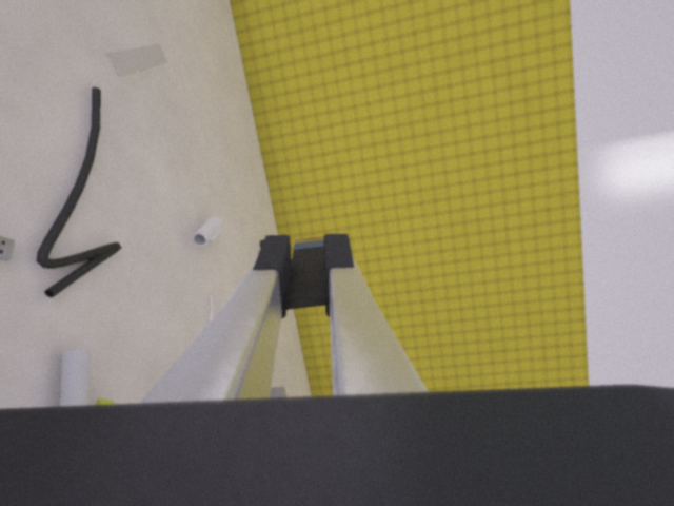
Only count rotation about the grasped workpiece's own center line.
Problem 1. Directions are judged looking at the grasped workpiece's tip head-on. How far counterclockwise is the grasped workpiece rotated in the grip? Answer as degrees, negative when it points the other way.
-6
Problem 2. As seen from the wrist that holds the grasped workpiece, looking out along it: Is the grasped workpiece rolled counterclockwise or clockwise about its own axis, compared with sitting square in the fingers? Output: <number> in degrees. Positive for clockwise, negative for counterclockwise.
-6
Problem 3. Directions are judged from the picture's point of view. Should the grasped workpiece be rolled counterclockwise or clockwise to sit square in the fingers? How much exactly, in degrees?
Clockwise, 6°
